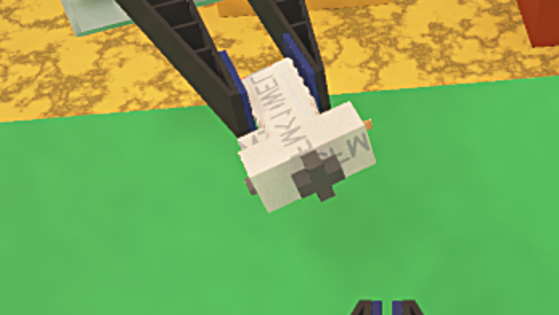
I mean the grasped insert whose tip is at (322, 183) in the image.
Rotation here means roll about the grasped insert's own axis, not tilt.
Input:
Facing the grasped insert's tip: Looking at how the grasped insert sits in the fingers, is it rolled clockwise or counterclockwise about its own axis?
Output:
counterclockwise
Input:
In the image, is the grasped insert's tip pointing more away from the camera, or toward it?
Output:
toward
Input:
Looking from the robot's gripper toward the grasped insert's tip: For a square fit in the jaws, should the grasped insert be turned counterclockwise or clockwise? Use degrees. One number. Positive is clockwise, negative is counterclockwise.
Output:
-10
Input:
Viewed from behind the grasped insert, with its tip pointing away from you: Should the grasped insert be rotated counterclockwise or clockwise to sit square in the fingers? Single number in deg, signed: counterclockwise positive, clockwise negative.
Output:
+10
